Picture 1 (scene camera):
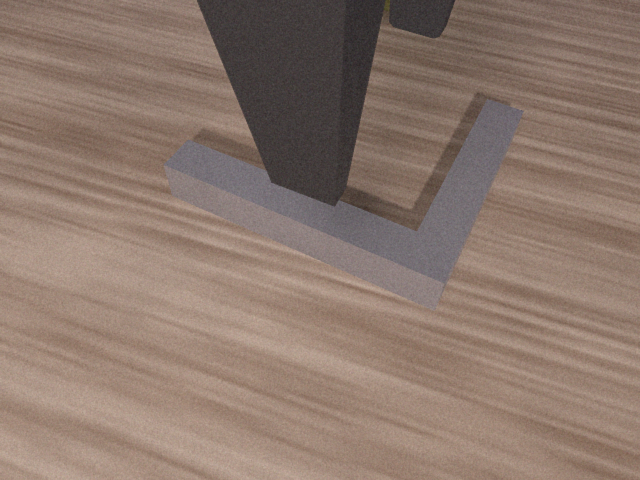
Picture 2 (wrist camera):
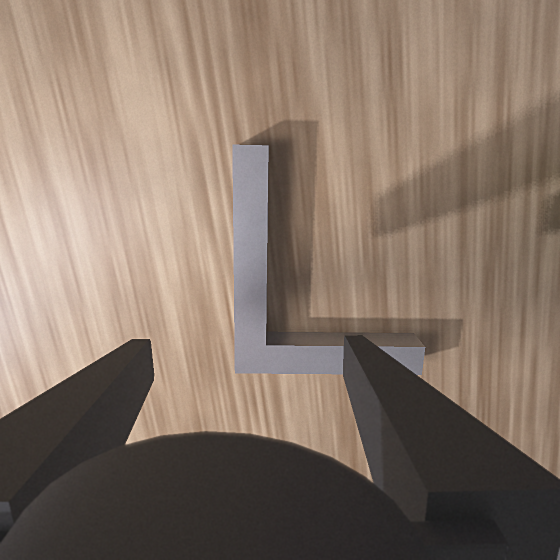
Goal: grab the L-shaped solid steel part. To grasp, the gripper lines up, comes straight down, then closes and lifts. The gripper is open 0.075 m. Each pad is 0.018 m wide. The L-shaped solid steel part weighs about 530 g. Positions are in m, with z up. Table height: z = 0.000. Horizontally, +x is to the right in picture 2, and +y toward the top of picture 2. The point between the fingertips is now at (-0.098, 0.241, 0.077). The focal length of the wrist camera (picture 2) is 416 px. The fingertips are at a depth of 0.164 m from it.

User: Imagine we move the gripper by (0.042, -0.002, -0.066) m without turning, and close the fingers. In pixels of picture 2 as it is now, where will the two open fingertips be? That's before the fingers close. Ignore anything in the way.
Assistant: (262, 305) and (398, 302)

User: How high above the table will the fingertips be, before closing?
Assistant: 0.011 m

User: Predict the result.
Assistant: A finger hits the L-shaped solid steel part on the way in.

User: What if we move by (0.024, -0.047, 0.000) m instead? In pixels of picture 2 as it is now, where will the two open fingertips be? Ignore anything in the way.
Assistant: (220, 459) and (395, 455)

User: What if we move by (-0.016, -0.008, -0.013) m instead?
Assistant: (125, 360) and (301, 357)

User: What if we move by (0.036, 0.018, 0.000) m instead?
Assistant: (244, 313) and (439, 310)

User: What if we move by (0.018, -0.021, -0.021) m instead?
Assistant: (207, 378) and (372, 375)

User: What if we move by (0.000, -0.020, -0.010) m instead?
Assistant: (162, 390) and (337, 387)

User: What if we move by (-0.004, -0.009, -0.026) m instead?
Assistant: (160, 349) and (324, 346)

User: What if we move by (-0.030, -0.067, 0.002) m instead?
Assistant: (94, 502) and (269, 498)

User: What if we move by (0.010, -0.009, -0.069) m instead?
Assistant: (205, 315) and (339, 313)
